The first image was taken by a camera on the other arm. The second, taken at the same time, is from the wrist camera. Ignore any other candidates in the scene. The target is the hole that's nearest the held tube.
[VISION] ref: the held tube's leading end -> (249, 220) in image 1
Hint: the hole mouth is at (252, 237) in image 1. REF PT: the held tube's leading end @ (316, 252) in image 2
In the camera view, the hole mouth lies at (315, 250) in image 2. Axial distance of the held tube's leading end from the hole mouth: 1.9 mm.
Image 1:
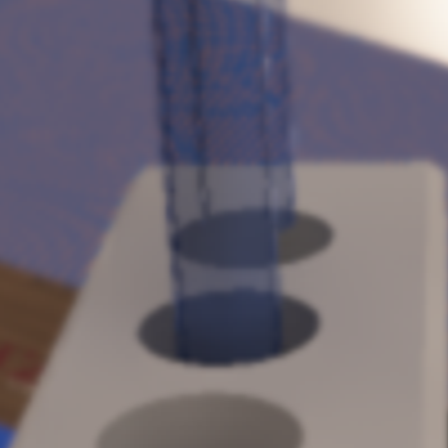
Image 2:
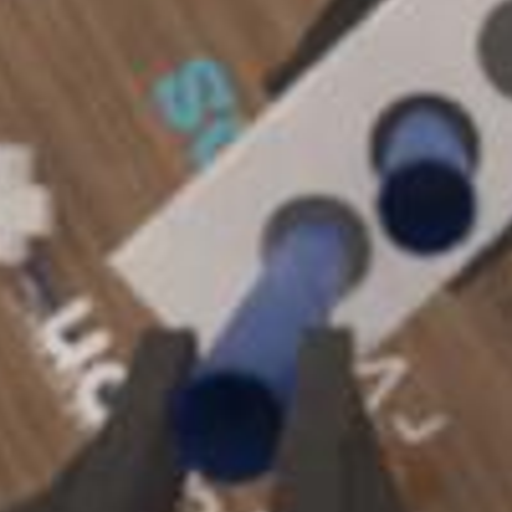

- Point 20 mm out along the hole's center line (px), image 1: (241, 51)
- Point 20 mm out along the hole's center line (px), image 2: (308, 264)
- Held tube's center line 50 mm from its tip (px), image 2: (296, 291)
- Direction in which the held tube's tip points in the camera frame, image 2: [-0.02, -0.02, 1.00]
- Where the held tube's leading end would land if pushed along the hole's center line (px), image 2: (316, 250)
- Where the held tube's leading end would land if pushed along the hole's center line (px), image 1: (250, 237)
